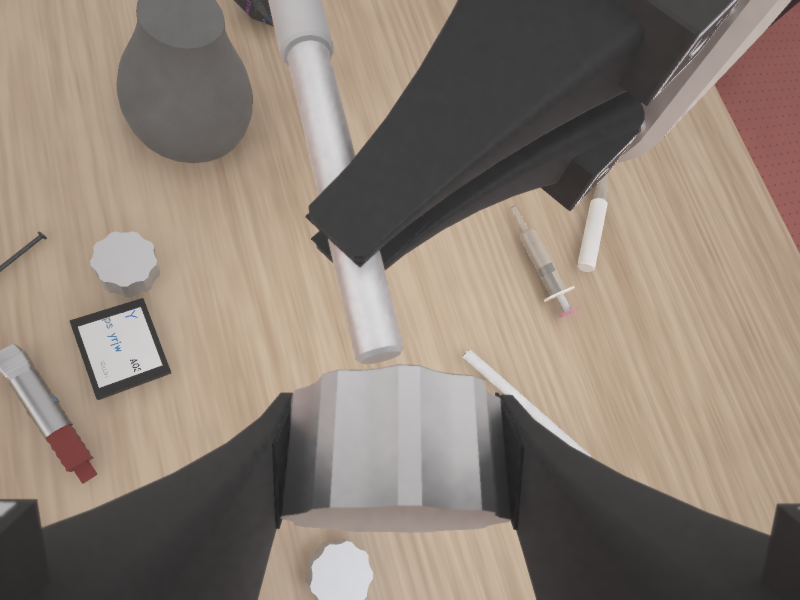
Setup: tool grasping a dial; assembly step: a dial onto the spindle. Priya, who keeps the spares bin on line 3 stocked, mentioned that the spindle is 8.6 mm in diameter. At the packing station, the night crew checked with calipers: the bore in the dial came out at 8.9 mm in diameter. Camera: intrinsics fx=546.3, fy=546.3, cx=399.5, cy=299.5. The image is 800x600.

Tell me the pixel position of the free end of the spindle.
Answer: [380, 357]
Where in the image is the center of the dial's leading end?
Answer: [396, 401]
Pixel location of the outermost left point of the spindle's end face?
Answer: [360, 362]
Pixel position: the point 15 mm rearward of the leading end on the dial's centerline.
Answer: [395, 496]
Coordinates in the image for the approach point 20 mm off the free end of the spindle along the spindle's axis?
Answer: [410, 479]
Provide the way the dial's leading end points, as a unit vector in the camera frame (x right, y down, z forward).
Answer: [0.00, -0.88, 0.47]
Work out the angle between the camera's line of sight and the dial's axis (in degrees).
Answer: 72°
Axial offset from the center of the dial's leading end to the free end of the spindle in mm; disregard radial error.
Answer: 8 mm
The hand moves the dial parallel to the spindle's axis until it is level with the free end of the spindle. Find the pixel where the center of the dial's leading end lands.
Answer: [385, 358]
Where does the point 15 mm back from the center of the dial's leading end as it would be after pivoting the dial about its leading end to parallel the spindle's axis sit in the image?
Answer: [418, 494]
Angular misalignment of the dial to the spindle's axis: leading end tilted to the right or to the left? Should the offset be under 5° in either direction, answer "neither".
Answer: Right
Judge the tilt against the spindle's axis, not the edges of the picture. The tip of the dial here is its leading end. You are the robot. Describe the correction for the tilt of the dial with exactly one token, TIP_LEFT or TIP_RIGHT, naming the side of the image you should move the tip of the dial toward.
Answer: TIP_LEFT
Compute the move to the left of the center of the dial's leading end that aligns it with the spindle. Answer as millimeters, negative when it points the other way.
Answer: 1
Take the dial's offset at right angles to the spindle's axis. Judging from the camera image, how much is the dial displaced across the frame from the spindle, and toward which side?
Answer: 1 mm toward the right
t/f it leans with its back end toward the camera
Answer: true
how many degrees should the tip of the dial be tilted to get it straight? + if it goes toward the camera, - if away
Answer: +11°
